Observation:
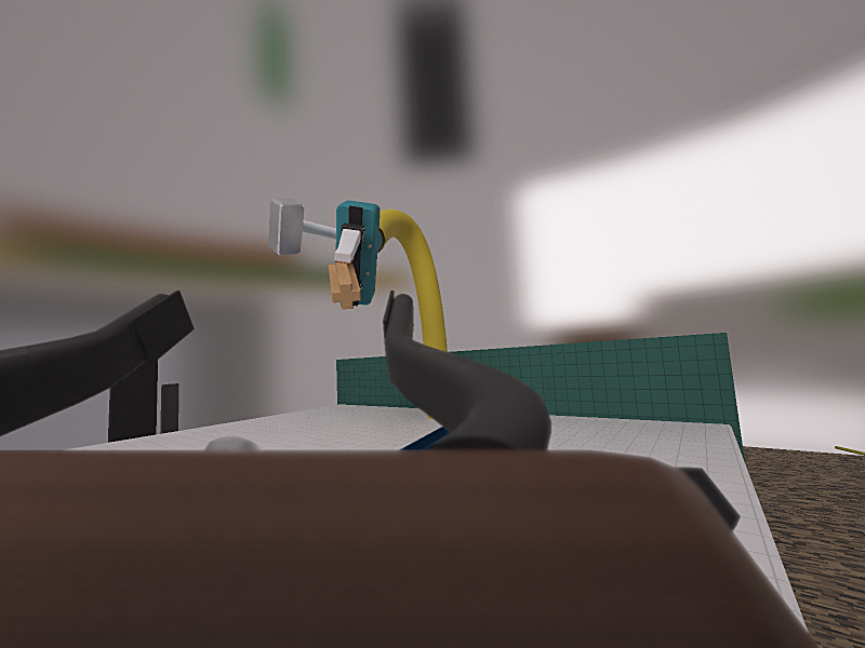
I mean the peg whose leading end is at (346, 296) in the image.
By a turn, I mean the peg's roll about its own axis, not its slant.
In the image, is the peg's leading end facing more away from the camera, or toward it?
Toward
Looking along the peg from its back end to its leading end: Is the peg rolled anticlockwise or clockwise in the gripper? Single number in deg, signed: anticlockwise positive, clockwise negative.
-6
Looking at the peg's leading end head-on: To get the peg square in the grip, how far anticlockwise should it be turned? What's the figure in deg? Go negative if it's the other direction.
-6
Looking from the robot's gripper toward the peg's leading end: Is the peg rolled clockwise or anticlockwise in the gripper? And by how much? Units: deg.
6° clockwise
